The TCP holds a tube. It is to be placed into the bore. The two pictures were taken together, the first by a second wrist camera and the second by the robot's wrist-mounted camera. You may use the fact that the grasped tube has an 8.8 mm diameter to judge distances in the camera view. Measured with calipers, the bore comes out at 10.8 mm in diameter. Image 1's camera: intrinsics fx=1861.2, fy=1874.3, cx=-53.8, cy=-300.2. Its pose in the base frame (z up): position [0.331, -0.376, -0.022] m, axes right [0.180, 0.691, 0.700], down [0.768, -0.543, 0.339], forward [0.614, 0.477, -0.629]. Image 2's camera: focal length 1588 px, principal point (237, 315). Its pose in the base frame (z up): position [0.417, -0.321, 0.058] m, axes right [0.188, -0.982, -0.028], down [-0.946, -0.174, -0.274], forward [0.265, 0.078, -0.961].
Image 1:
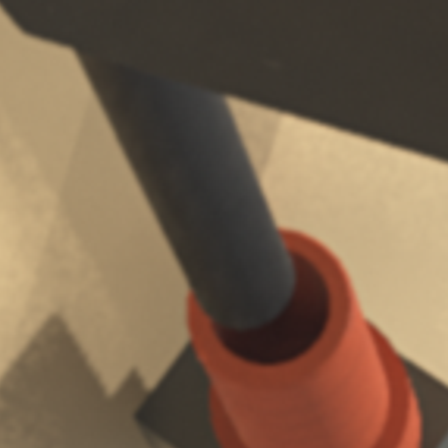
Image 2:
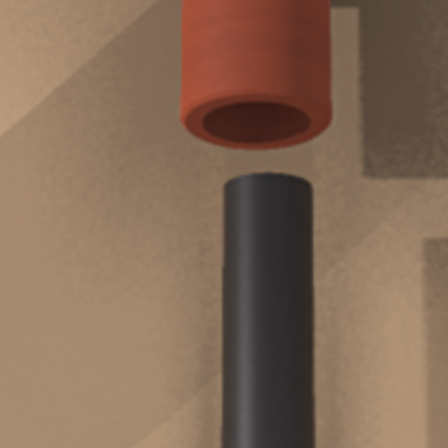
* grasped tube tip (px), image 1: (242, 278)
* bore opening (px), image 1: (268, 304)
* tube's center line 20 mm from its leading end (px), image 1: (191, 163)
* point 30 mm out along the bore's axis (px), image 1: (195, 134)
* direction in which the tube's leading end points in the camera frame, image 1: [0.31, 0.66, 0.69]
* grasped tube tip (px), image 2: (268, 188)
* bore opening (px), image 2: (256, 123)
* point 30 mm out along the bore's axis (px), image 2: (256, 422)
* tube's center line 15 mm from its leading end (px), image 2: (268, 337)
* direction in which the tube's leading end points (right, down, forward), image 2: [0.00, -0.96, 0.27]
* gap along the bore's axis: 7 mm
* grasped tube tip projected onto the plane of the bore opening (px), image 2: (267, 124)
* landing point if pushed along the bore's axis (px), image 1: (257, 312)

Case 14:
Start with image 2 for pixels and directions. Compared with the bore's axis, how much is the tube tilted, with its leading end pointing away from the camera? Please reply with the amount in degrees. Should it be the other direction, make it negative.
0

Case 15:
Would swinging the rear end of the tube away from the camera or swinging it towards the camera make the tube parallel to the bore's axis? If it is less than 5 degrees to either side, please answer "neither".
neither

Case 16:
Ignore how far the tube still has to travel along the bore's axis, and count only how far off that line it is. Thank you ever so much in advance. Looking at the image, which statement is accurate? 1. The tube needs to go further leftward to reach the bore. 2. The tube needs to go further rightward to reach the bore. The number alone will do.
1

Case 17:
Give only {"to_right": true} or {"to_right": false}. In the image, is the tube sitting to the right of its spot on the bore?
{"to_right": true}

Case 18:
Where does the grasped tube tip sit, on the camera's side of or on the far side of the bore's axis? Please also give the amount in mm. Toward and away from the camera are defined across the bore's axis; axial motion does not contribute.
0 mm
